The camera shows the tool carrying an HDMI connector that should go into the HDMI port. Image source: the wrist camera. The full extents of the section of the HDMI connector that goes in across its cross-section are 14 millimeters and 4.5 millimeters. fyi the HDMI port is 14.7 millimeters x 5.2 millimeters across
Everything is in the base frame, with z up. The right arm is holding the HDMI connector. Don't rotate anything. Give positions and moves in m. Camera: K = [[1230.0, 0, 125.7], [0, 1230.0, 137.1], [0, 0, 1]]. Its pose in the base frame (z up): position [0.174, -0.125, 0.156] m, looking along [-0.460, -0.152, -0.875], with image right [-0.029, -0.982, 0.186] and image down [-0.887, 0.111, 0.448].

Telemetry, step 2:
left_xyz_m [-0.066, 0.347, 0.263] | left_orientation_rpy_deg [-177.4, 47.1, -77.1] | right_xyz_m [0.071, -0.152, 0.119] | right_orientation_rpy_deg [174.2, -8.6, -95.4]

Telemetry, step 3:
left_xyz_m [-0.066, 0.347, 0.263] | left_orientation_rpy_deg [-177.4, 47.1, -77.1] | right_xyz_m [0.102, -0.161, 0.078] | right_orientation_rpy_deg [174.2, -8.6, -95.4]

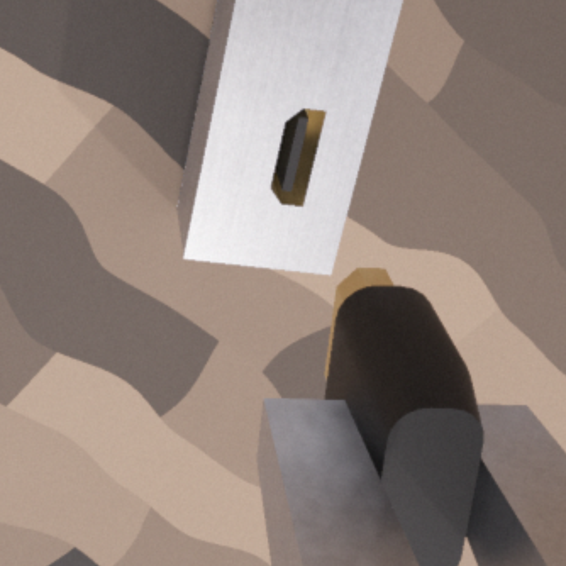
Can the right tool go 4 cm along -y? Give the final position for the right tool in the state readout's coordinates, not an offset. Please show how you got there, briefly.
Now at [0.102, -0.161, 0.078]
Move by [0.000, -0.040, 0.000]
x: 0.102 + 0.000 = 0.102
y: -0.161 - 0.040 = -0.201
z: 0.078 + 0.000 = 0.078
Answer: [0.102, -0.201, 0.078]
